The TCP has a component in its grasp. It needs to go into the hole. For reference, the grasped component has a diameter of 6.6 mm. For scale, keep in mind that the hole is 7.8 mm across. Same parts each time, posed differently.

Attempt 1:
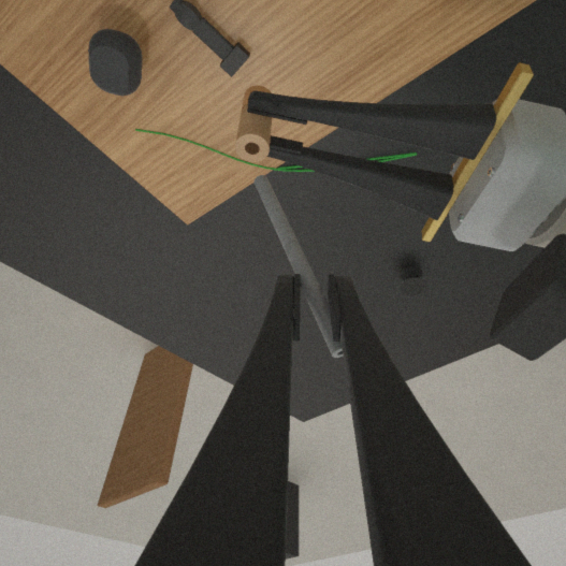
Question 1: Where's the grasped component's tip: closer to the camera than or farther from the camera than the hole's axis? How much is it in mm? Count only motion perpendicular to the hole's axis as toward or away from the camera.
5 mm closer

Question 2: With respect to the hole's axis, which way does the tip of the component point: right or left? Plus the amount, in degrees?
21° left

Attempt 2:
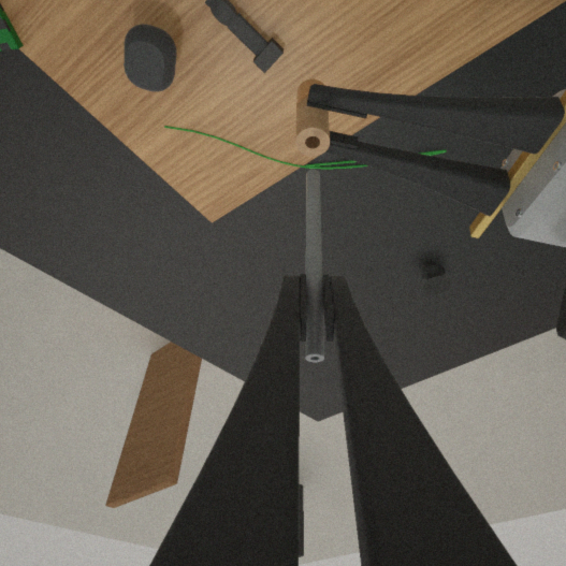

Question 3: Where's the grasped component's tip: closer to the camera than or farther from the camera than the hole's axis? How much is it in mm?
0 mm

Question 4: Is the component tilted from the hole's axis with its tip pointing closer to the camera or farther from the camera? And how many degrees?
0°

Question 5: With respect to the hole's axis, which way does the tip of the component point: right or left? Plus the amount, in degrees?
0°

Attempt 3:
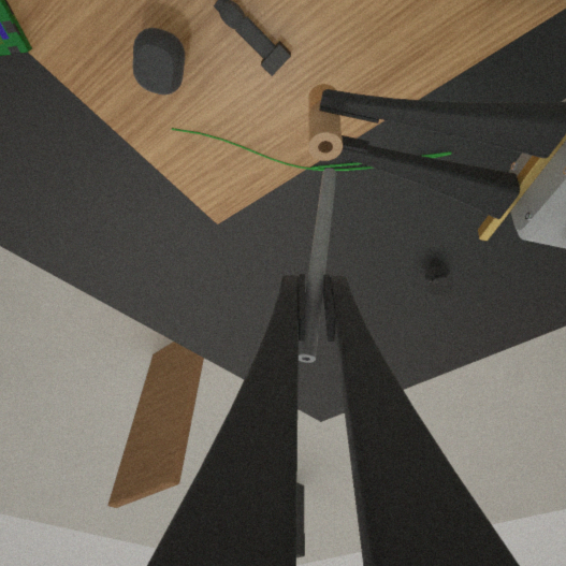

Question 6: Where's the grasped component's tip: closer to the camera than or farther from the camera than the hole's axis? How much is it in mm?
4 mm closer

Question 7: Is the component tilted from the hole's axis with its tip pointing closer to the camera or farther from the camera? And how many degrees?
1° closer

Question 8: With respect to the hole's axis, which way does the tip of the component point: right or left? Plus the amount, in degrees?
7° right

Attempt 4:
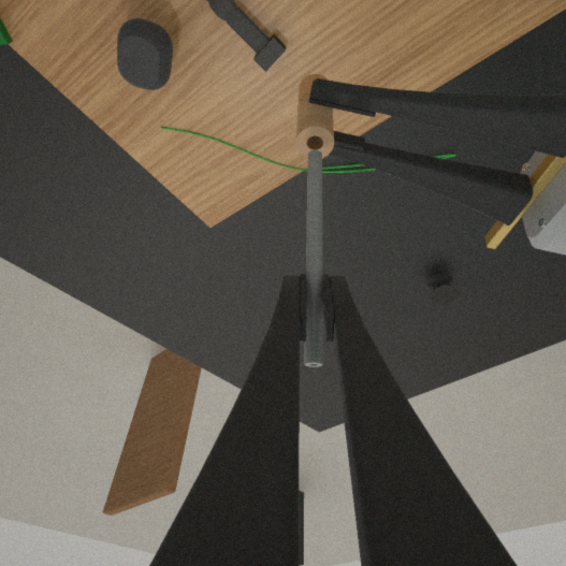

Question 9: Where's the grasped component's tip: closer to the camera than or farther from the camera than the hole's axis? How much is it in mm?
0 mm

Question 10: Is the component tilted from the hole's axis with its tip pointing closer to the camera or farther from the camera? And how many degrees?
12° closer

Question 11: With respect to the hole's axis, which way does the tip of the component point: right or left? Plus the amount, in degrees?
0°

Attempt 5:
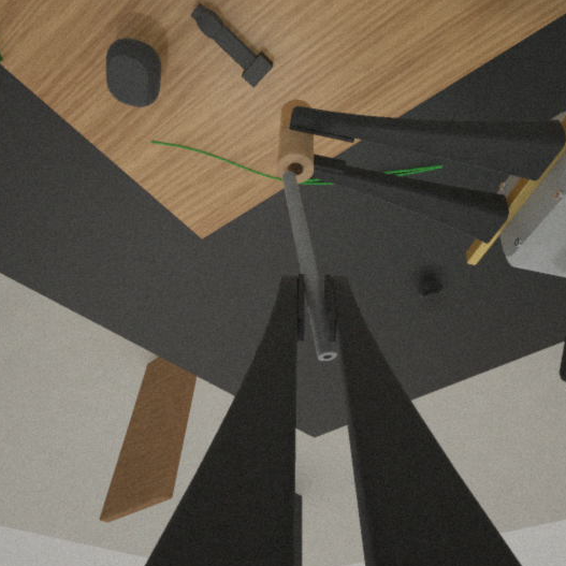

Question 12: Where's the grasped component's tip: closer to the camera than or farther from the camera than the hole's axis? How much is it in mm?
2 mm farther

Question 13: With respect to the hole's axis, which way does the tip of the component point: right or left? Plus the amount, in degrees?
10° left

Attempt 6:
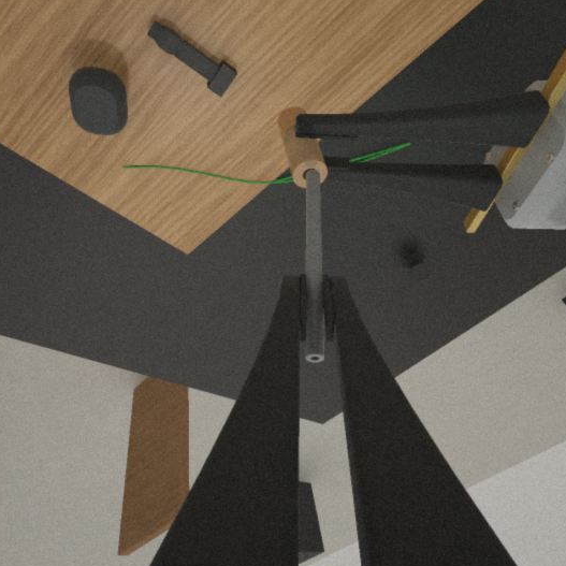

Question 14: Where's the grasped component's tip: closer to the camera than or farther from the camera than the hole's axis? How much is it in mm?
6 mm closer

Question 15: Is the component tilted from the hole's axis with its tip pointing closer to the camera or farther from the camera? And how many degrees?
3° farther

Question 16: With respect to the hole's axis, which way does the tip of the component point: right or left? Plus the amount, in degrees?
11° right

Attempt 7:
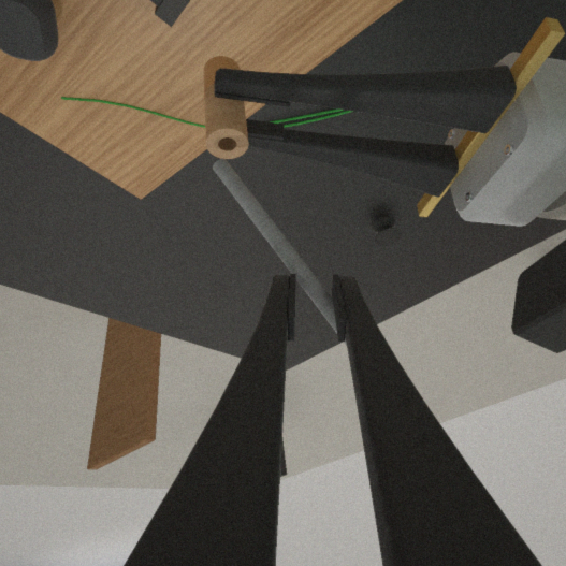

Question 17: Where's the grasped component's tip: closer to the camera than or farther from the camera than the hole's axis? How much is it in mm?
2 mm farther

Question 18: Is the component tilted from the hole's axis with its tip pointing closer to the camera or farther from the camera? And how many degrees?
9° closer

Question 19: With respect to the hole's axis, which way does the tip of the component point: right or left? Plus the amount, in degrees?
30° left

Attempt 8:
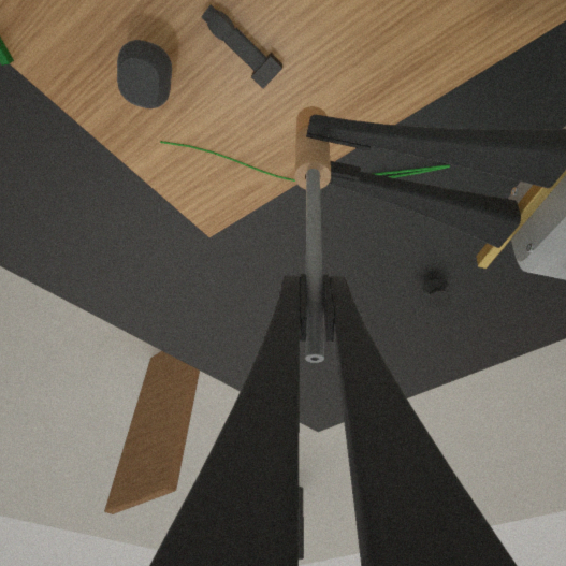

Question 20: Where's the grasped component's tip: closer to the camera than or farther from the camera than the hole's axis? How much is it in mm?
4 mm closer

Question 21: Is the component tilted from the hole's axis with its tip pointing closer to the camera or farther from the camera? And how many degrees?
0°

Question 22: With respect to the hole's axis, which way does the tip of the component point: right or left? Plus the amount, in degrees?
0°
